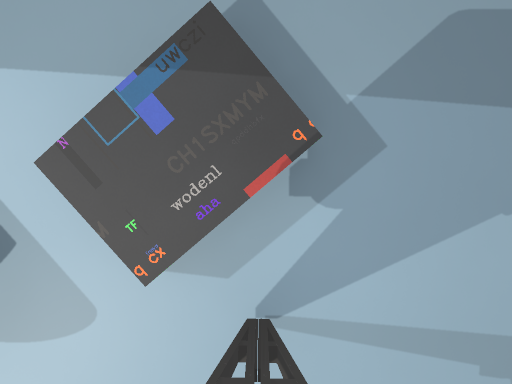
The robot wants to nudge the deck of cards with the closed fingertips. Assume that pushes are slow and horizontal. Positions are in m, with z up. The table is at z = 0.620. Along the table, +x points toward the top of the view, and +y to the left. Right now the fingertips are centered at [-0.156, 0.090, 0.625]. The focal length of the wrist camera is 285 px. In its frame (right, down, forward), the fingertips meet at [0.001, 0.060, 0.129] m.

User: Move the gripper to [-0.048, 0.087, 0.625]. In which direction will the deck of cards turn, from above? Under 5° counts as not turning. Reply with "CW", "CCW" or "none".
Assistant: CCW
